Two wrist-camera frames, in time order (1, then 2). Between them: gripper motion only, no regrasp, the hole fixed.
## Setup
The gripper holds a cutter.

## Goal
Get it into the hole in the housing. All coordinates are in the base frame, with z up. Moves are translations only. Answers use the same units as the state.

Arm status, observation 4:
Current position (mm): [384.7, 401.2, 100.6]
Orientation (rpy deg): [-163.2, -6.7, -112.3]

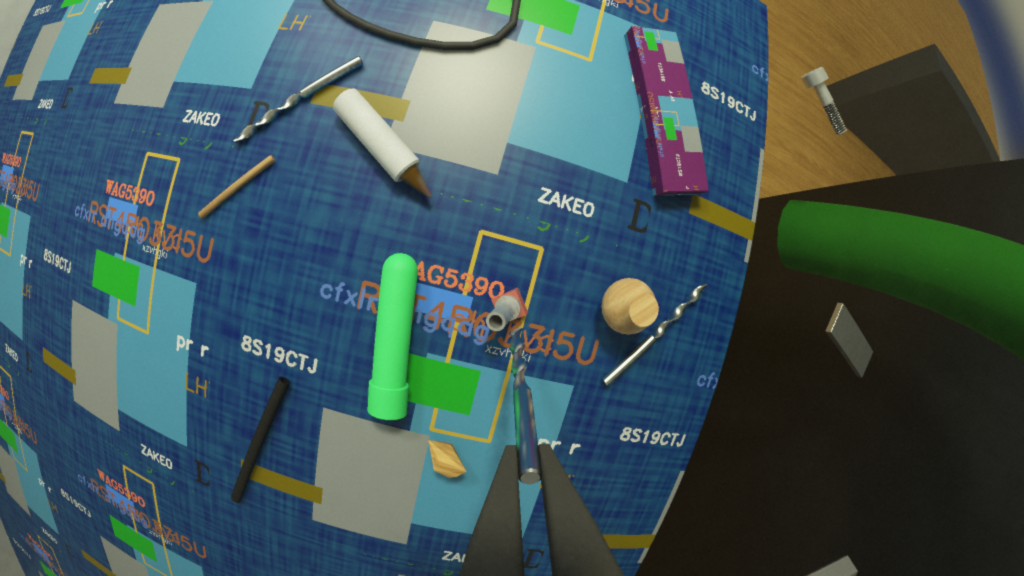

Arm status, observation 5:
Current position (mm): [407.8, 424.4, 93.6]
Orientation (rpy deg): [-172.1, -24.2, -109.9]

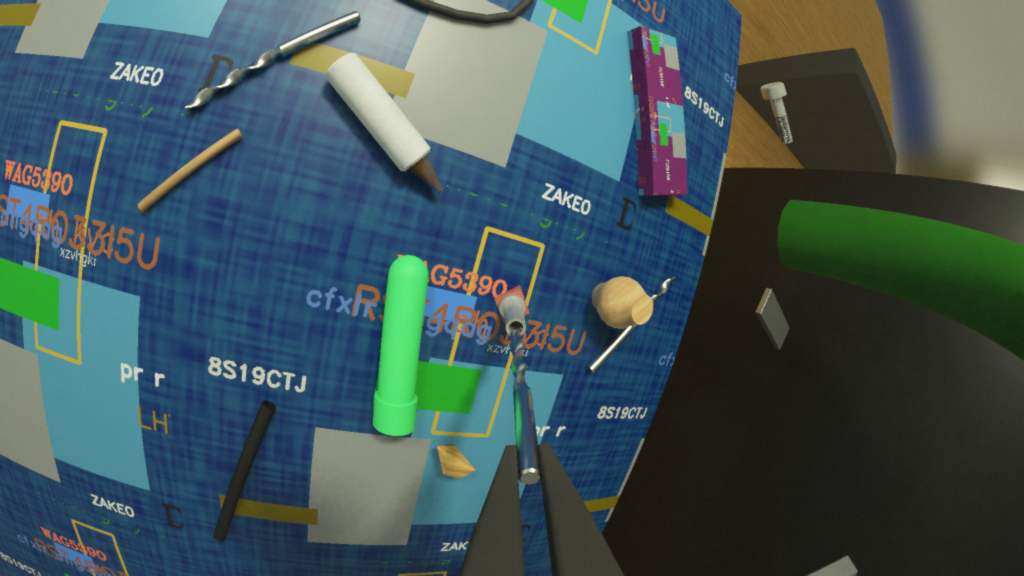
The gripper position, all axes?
[407.8, 424.4, 93.6]

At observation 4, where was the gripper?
[384.7, 401.2, 100.6]
